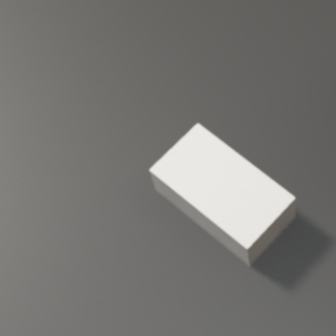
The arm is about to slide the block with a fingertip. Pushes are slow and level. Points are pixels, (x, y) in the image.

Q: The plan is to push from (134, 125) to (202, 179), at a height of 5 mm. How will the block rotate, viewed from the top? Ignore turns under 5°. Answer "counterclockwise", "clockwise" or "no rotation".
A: no rotation
